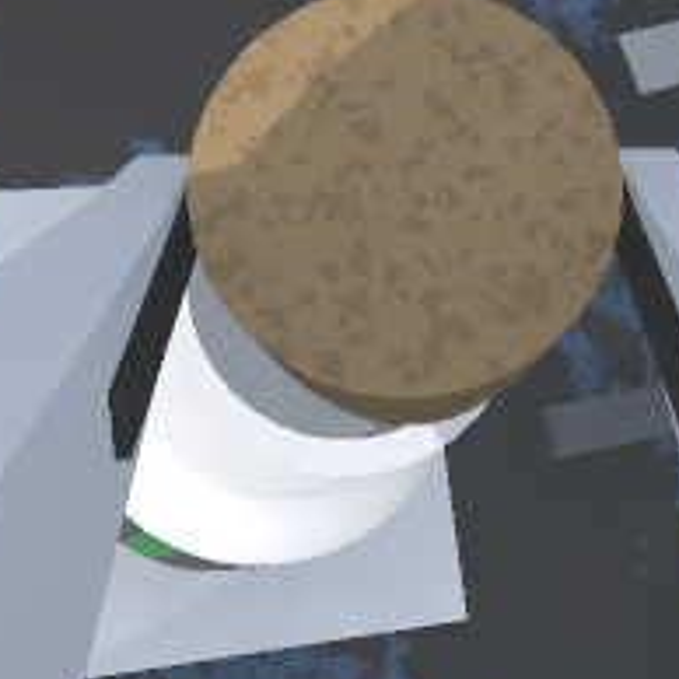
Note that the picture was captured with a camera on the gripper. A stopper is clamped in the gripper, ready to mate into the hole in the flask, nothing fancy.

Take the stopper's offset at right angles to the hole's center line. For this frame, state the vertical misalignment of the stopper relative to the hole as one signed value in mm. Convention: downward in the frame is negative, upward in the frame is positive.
-1 mm
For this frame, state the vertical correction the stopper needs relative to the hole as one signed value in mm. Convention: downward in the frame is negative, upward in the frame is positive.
+1 mm
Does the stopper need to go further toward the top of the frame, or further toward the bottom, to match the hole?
Further toward the top
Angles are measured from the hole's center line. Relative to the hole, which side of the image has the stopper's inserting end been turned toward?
Right
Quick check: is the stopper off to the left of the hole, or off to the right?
It's off to the right.
